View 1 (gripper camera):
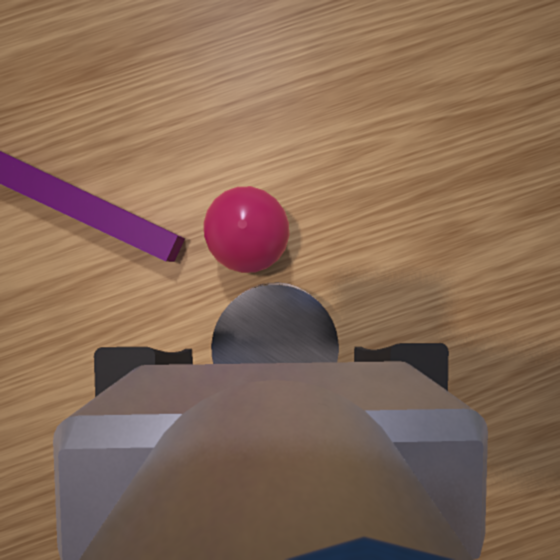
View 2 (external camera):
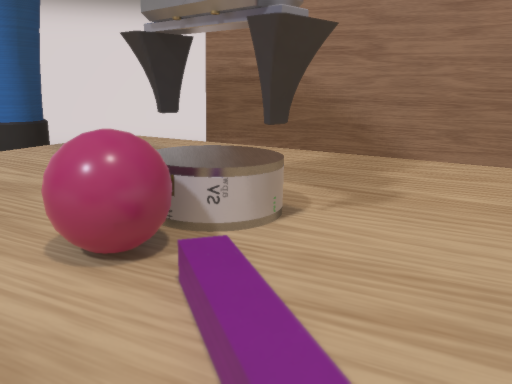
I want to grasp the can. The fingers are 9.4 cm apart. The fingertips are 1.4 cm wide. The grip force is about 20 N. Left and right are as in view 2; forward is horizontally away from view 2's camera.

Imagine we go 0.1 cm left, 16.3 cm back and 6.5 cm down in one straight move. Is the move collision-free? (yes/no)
no
